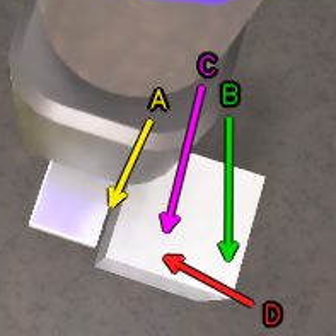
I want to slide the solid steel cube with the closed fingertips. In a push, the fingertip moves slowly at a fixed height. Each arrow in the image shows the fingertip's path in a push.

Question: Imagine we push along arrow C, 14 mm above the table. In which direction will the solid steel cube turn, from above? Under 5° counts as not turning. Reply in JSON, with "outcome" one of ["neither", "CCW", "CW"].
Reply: {"outcome": "neither"}

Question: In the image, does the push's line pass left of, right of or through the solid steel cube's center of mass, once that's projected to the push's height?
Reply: Through it

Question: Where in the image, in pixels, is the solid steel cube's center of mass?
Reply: (172, 225)

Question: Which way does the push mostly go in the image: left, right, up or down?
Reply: down
